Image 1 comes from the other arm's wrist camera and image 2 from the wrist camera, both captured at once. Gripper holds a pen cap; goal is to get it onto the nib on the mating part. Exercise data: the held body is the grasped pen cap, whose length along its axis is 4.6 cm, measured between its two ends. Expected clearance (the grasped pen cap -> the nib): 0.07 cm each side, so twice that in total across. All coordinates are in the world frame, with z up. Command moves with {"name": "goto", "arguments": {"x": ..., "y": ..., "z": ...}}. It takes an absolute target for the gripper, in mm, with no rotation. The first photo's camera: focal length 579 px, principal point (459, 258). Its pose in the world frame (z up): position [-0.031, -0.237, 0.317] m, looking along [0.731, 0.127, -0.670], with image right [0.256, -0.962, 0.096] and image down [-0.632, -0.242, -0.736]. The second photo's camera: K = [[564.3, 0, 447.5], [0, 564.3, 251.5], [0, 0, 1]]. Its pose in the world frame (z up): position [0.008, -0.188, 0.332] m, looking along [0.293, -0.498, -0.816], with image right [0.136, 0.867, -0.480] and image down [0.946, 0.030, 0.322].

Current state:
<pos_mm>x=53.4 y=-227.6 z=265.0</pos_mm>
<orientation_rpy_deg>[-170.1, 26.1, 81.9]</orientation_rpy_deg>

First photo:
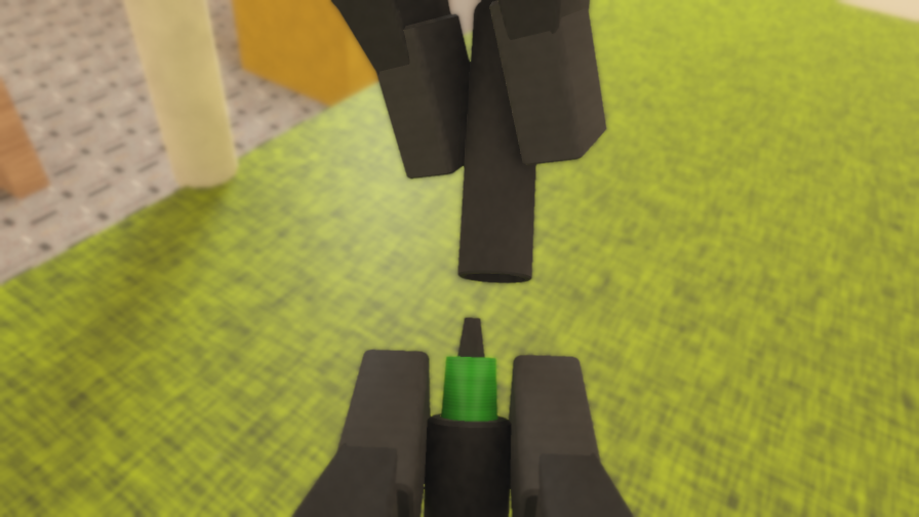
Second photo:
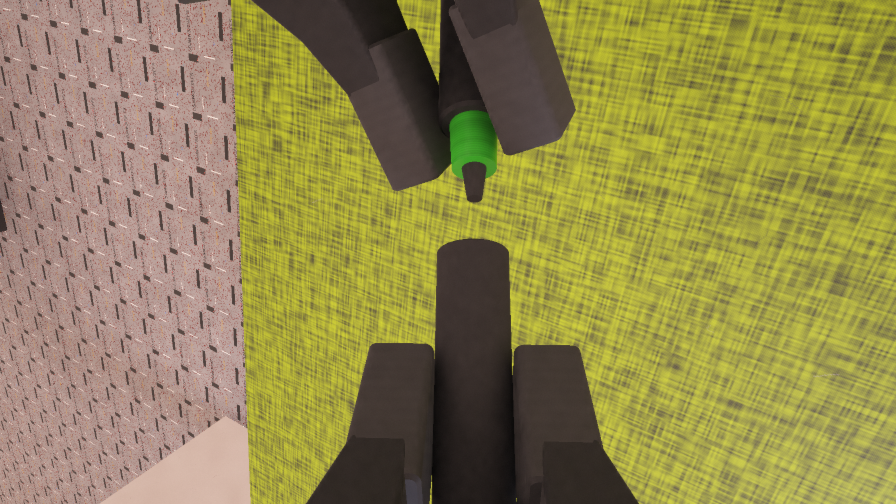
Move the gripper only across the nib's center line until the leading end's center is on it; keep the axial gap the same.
{"name": "goto", "arguments": {"x": 49.2, "y": -224.7, "z": 268.9}}
